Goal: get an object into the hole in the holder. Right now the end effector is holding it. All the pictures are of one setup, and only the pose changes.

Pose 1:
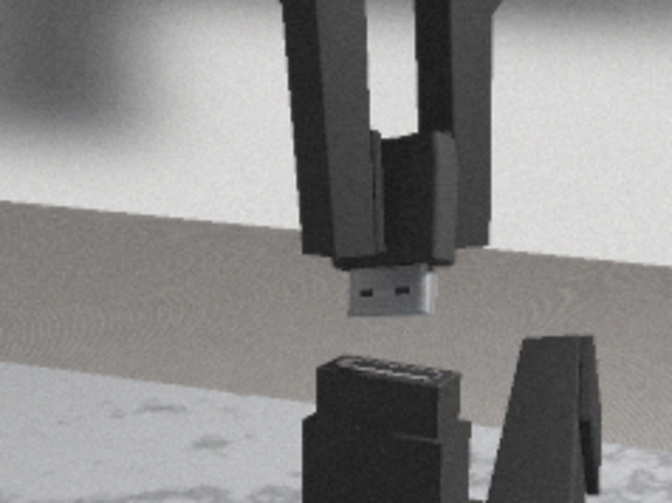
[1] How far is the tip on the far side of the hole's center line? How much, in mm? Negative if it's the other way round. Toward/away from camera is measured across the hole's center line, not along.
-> 0
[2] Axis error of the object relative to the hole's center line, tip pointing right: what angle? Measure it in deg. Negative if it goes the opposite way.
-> -1
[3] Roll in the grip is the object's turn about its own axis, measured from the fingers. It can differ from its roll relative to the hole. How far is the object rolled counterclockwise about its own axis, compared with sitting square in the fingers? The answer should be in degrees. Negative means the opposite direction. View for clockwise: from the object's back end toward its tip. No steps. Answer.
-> 21
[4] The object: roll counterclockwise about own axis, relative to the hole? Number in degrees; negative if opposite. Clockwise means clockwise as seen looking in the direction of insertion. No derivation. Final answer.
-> -12
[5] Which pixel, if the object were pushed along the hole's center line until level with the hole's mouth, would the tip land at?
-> (389, 369)

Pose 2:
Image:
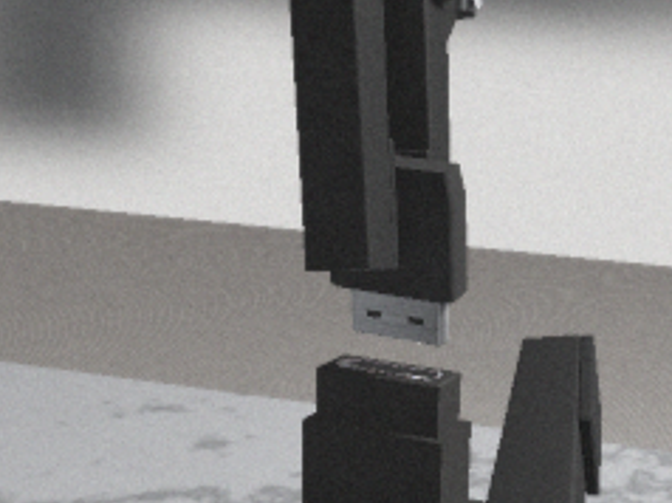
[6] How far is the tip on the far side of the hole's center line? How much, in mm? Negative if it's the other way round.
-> -1
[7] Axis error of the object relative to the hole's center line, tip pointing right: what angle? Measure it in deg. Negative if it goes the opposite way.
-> 3
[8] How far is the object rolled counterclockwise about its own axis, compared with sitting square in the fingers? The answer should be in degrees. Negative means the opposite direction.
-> 1
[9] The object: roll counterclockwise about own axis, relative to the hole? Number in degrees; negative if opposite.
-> 0
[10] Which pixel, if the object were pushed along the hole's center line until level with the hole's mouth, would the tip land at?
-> (399, 370)

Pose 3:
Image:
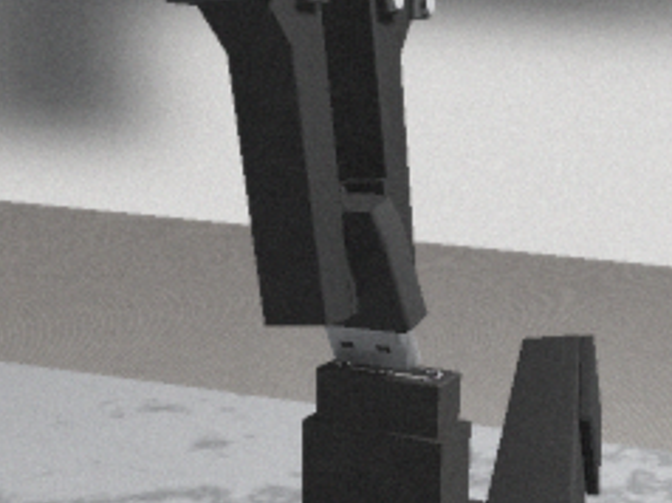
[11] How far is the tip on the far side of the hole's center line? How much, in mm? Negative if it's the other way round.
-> 1
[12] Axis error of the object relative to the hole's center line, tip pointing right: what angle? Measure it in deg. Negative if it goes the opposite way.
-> 16
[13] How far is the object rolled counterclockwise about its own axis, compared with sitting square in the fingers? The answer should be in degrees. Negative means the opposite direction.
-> -10
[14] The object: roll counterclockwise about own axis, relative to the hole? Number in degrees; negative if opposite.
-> -9
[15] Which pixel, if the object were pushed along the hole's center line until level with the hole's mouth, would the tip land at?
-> (377, 367)

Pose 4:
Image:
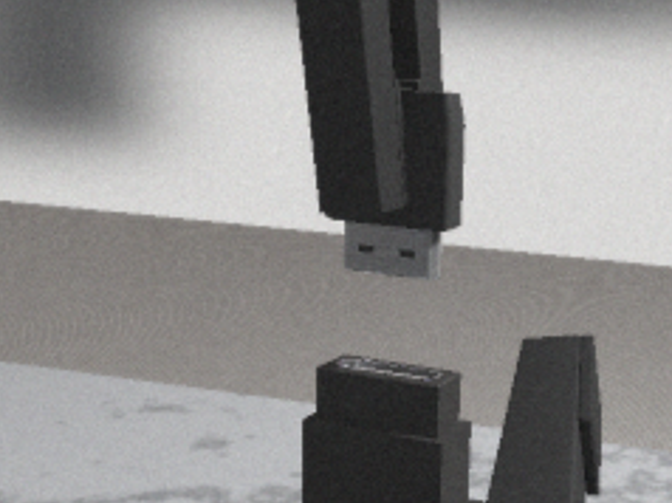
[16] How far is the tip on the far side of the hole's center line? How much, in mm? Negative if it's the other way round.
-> 0
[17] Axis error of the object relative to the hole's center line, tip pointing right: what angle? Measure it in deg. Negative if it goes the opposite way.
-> 0
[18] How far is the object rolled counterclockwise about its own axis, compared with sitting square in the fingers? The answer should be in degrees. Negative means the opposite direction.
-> 0
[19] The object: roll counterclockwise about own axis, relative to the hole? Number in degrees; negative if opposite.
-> 0
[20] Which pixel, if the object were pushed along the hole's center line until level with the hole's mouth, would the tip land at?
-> (389, 369)

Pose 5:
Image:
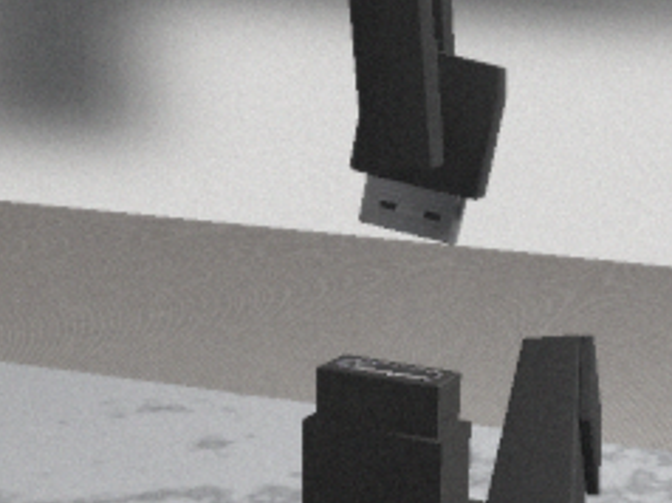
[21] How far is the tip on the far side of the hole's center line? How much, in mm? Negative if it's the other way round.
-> 4
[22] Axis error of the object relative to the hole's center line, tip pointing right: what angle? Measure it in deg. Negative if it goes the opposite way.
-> -9
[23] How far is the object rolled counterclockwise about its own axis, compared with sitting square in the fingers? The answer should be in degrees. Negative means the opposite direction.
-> 0
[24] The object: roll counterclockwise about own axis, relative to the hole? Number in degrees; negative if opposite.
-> 14
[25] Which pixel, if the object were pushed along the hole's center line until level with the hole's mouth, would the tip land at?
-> (404, 364)

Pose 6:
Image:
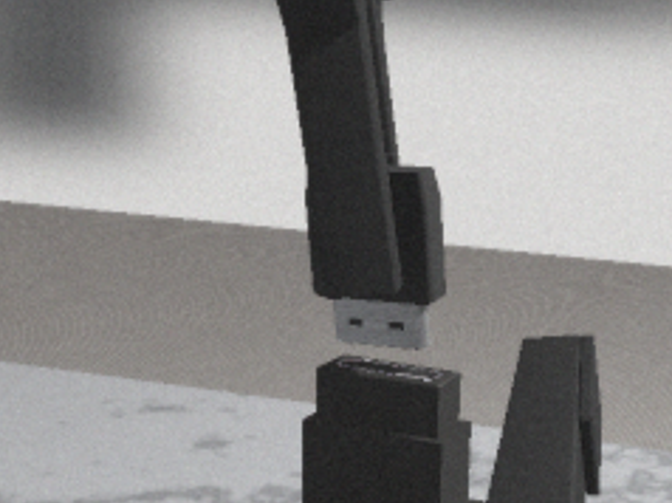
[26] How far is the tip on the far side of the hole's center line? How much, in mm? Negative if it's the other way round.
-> 2
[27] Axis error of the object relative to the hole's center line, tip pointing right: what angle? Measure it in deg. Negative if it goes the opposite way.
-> 5
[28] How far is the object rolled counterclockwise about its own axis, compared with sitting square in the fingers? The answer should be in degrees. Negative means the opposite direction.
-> -22
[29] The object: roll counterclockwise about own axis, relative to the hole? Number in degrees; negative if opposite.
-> -1
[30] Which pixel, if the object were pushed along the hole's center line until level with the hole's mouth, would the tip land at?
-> (382, 366)

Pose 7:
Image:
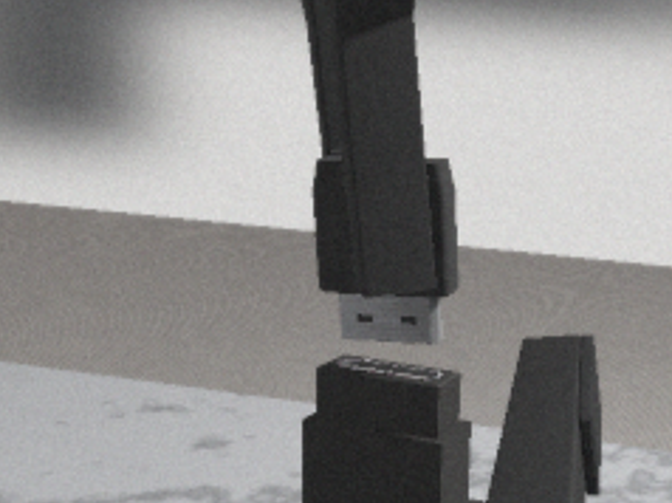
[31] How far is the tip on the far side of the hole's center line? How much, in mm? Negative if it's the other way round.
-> -2
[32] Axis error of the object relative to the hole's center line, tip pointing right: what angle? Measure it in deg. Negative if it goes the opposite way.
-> 4
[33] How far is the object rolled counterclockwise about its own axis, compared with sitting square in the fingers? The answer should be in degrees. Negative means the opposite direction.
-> -30
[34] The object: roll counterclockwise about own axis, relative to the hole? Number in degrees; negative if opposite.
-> 8
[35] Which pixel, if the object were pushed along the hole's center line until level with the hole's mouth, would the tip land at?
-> (390, 372)

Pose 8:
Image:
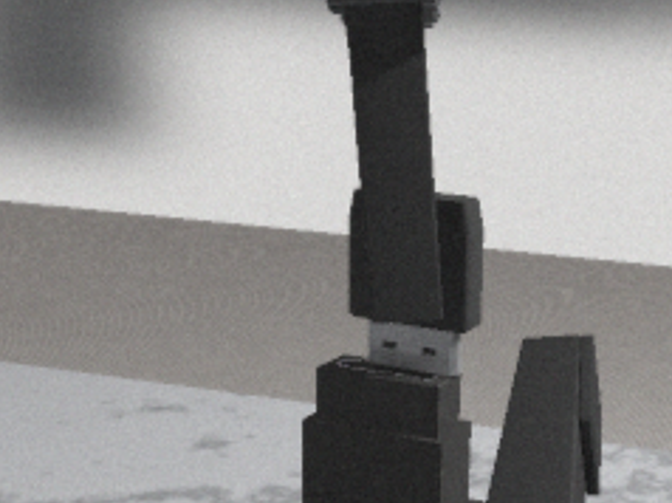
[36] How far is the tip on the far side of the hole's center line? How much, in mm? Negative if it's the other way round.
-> 1
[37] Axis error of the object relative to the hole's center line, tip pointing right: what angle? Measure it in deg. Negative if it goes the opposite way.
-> 1
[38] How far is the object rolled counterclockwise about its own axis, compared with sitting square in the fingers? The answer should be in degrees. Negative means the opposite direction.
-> -27
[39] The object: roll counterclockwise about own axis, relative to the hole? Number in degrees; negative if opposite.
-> -2
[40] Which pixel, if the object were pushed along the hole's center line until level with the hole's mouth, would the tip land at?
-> (414, 368)
